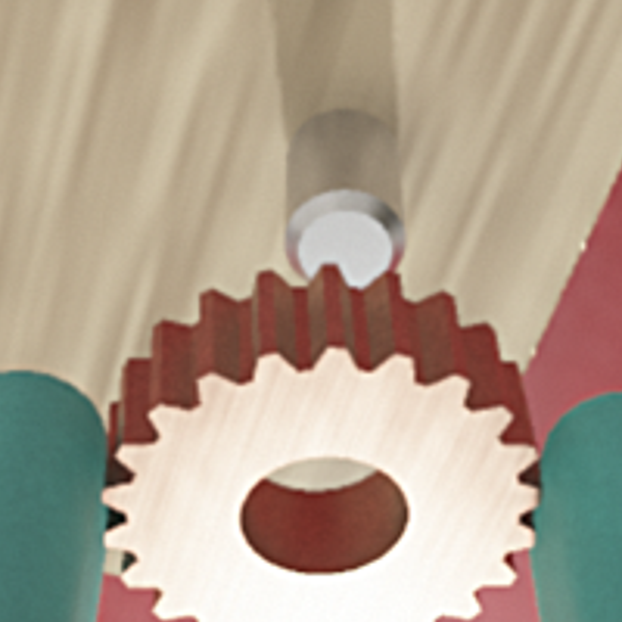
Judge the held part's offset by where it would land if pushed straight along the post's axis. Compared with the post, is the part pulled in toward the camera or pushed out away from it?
Pulled in
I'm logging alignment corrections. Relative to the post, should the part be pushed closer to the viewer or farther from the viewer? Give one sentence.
It should be pushed farther from the viewer.
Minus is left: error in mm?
-3 mm
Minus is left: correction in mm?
3 mm
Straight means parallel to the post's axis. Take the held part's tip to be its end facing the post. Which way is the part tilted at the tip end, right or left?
Left
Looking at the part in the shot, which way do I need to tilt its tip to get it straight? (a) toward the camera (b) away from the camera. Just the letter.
b
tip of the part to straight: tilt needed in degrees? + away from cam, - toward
+5°
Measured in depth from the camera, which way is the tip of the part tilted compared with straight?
Toward the camera
